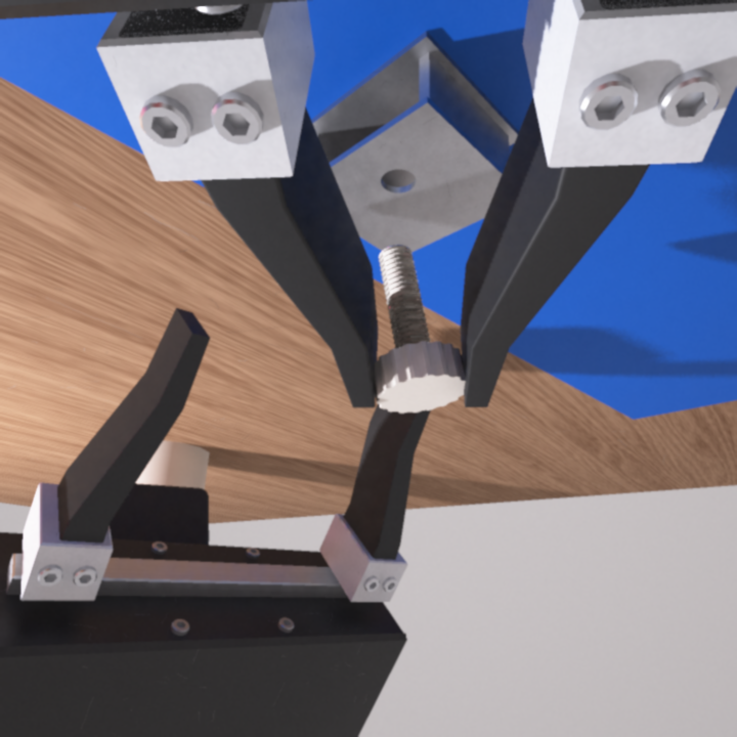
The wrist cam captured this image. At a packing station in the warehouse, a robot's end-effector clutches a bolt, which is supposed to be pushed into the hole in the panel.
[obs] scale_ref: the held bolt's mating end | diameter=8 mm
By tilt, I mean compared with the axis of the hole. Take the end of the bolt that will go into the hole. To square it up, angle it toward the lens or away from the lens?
Toward the lens

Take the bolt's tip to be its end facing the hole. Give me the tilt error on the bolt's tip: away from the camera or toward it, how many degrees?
Away from the camera, 3°

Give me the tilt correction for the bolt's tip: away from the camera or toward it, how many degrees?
Toward the camera, 3°

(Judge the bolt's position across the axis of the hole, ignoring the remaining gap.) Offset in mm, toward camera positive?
4.2 mm

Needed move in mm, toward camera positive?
-4.2 mm

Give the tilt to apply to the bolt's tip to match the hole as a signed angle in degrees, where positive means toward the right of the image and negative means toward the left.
+10°

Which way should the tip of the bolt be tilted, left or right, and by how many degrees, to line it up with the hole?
Right, 10 degrees

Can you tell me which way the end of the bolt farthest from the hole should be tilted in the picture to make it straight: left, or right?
Left
